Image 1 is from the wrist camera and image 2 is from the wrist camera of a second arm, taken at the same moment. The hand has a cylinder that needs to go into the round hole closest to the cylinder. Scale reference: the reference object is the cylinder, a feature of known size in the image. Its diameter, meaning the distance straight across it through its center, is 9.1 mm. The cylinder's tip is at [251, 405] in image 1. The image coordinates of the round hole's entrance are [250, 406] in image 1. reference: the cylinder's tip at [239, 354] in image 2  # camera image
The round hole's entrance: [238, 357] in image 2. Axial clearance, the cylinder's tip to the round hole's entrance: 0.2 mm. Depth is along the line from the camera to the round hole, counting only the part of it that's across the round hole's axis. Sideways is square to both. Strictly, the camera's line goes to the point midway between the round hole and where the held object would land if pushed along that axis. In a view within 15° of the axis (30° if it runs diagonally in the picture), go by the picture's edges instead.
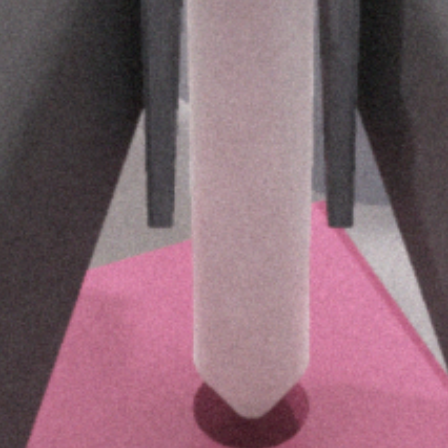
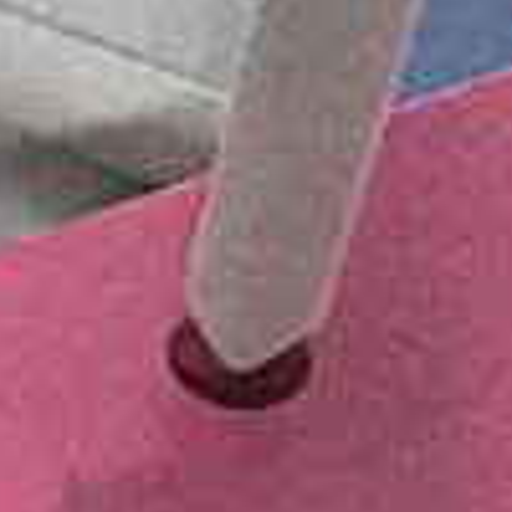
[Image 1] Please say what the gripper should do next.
It's lined up and straight, so slide it straight in.
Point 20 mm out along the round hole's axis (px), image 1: [250, 216]
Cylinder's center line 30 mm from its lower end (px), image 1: [251, 112]
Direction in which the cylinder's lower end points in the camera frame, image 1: [0.00, 0.86, 0.52]
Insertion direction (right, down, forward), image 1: [0.00, 0.86, 0.51]
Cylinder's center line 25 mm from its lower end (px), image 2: [322, 57]
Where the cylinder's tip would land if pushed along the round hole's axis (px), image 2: [238, 356]
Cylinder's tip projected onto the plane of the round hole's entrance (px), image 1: [251, 406]
